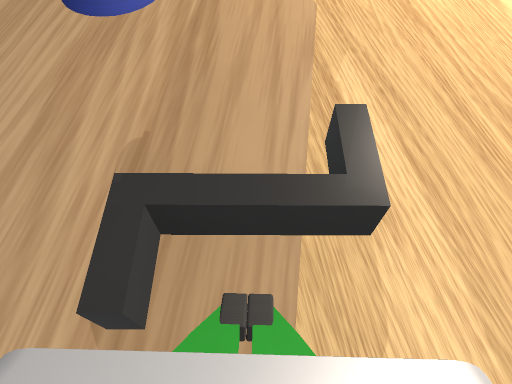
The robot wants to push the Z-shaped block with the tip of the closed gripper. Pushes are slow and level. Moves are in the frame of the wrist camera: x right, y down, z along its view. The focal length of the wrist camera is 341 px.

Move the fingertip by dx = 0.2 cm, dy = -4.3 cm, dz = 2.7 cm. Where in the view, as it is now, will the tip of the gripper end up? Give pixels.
(252, 193)

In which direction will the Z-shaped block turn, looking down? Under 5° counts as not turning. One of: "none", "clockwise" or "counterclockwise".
none
